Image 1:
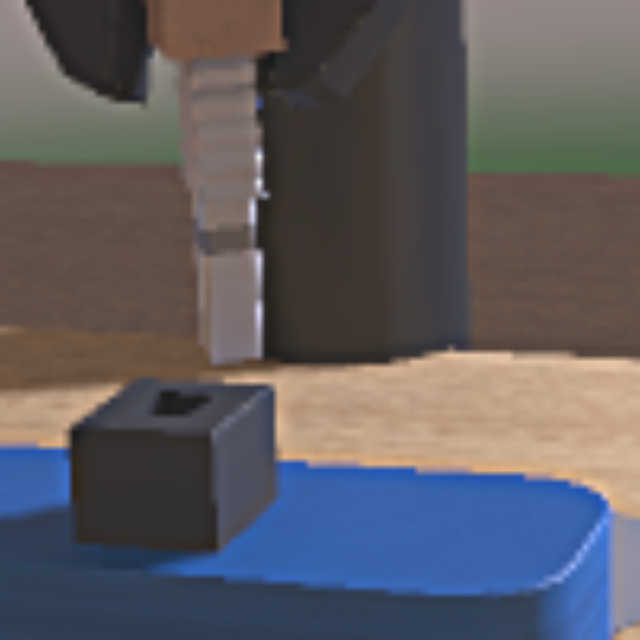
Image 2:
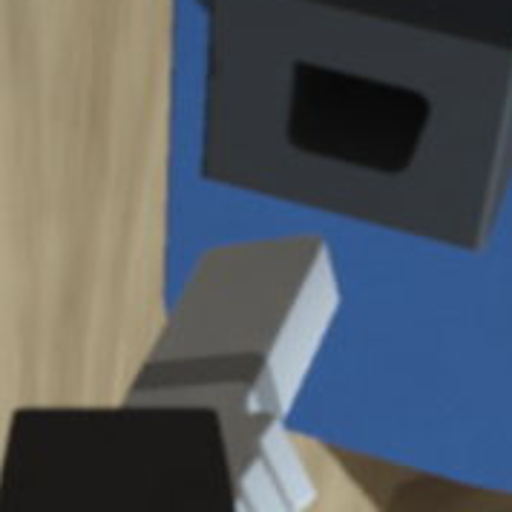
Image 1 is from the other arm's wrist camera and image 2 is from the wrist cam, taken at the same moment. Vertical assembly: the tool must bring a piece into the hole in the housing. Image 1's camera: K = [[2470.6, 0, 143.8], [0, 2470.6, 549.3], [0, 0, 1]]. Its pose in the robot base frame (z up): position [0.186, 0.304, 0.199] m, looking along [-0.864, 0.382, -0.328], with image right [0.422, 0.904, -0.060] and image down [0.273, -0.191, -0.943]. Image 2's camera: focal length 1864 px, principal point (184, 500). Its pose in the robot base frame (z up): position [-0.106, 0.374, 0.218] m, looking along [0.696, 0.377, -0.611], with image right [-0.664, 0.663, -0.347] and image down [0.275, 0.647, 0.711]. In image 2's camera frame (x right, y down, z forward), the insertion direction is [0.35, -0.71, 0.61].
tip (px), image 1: (233, 352)
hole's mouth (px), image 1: (172, 404)
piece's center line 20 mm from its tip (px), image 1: (220, 156)
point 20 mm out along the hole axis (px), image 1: (161, 215)
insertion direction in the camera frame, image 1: [0.06, 0.94, 0.33]
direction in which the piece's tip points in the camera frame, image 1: [0.07, 0.94, 0.32]
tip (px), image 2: (277, 274)
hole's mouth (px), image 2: (350, 119)
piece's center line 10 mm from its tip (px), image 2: (223, 380)
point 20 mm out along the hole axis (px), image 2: (242, 336)
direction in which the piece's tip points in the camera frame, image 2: [0.35, -0.70, 0.62]
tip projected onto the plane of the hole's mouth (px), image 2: (309, 209)
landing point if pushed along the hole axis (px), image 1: (236, 413)
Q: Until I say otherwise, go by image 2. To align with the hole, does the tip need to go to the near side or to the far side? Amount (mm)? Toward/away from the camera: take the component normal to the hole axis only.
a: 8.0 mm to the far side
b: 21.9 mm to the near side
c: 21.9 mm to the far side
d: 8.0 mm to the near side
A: d
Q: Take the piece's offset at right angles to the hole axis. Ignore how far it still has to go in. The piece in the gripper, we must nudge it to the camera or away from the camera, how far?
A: To the camera, 8.0 mm.
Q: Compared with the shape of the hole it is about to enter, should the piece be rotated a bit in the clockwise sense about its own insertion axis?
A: Yes
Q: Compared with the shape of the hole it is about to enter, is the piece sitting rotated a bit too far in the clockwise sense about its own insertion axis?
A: No
